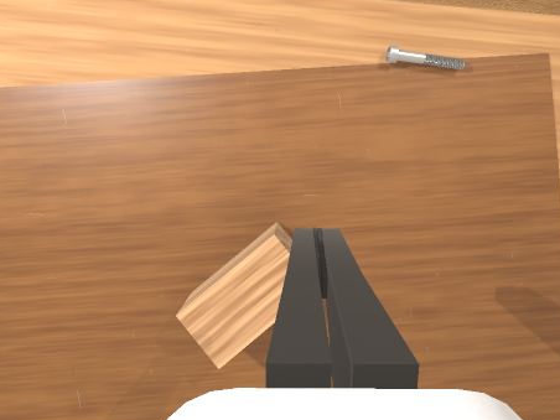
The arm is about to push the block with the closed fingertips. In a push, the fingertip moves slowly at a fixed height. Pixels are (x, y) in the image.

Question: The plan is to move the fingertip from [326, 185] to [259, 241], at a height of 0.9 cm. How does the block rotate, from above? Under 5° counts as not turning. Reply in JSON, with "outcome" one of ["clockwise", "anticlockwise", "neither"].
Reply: {"outcome": "anticlockwise"}
